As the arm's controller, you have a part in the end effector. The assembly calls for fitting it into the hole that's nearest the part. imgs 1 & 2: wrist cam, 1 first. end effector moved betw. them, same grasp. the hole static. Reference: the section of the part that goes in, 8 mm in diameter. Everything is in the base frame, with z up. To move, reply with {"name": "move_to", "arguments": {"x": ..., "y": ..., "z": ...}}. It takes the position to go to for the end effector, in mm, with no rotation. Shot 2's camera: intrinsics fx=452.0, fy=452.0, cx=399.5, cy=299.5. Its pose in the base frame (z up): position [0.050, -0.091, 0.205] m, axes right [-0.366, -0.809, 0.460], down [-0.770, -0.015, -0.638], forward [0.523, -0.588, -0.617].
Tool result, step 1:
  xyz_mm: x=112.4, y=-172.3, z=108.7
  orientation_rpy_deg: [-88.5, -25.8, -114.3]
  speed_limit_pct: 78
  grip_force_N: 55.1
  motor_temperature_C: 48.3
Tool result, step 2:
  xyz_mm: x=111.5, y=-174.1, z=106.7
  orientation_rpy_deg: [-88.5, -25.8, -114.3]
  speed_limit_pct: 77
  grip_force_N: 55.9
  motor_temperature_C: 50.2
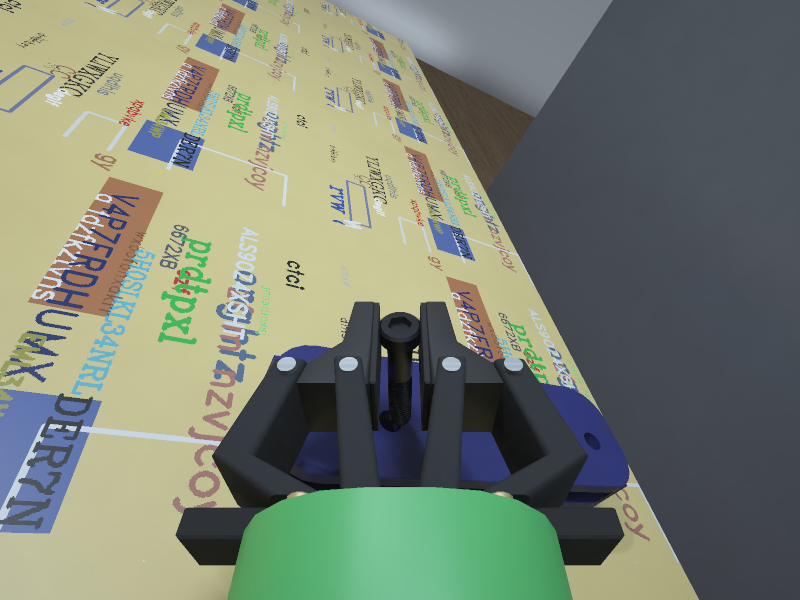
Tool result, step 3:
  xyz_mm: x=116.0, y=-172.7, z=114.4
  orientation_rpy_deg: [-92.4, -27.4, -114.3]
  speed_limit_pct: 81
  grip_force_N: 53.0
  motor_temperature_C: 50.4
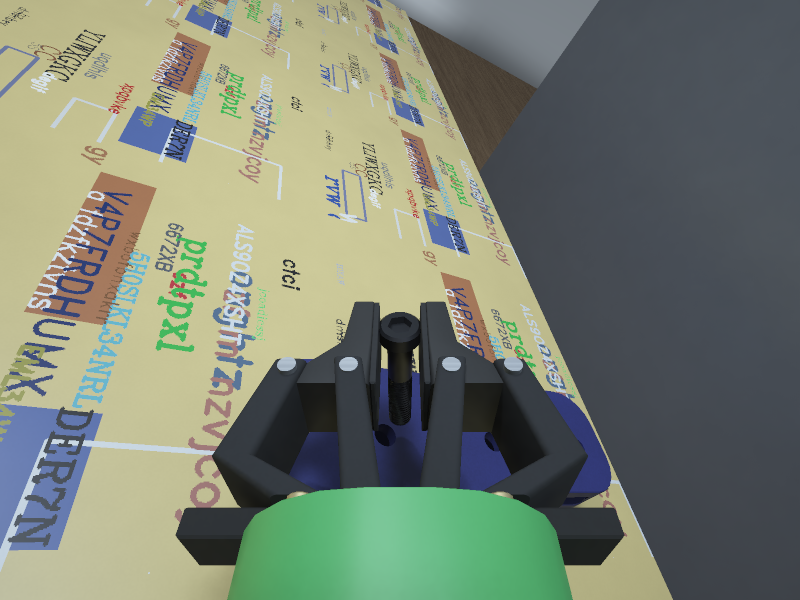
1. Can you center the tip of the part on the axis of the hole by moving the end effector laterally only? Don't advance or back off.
{"name": "move_to", "arguments": {"x": 115.2, "y": -172.9, "z": 114.4}}
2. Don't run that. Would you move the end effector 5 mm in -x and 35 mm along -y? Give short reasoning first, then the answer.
Now at x=116.0, y=-172.7, z=114.4
Move by x=-5.0, y=-35.0, z=0.0
x: 116.0 - 5.0 = 111.0
y: -172.7 - 35.0 = -207.7
z: 114.4 + 0.0 = 114.4
=> {"name": "move_to", "arguments": {"x": 111.0, "y": -207.7, "z": 114.4}}
